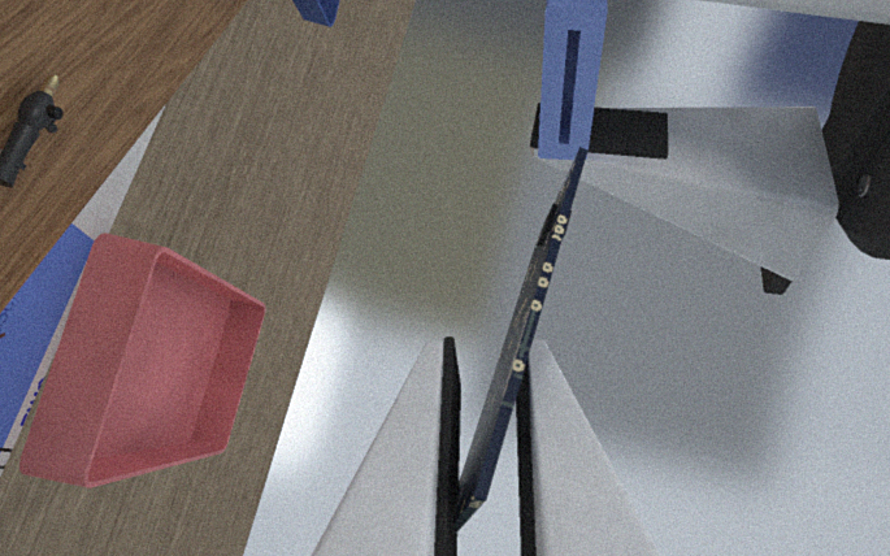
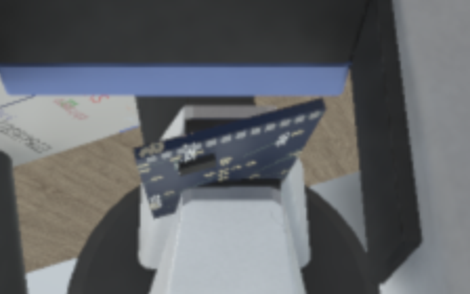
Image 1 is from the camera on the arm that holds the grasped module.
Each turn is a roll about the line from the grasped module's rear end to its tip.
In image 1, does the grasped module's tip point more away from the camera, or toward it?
Away
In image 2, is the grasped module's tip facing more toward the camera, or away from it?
Toward
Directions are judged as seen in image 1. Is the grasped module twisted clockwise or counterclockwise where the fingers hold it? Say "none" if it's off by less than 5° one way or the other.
Clockwise
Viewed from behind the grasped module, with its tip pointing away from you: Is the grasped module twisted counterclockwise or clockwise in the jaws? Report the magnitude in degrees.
15° clockwise
